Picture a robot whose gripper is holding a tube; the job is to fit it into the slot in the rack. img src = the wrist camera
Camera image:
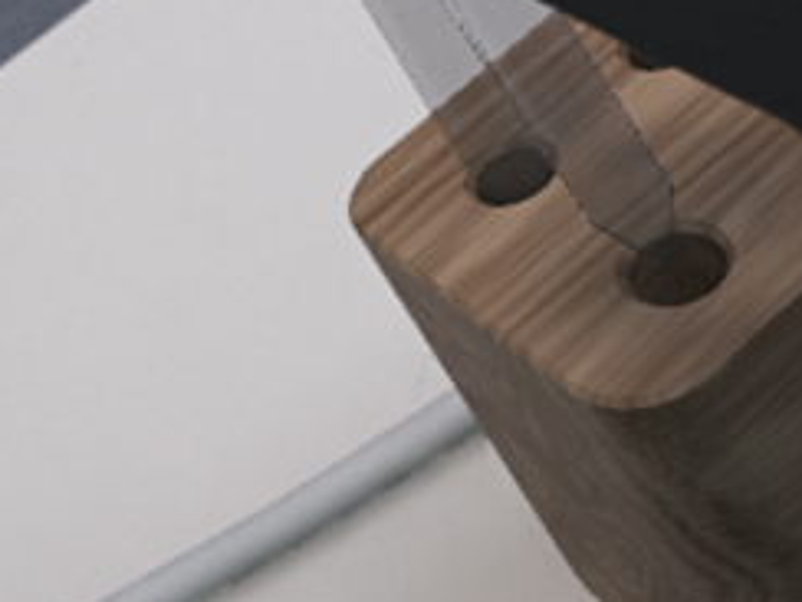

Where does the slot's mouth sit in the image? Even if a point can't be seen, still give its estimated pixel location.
(672, 262)

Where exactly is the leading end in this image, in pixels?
(666, 256)

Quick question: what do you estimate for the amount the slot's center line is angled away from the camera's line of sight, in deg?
49°

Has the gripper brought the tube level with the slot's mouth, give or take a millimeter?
Yes

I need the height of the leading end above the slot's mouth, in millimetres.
0.2 mm

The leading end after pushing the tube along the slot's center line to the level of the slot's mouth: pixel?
(667, 258)

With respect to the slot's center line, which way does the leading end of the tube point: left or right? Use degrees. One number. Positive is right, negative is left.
2

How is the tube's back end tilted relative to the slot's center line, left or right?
Left

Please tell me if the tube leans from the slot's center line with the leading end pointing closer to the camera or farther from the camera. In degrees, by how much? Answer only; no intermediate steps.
Farther, 1°

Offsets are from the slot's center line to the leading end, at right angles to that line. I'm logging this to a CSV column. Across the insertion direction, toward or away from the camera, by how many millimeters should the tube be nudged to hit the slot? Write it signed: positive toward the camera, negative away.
0.6
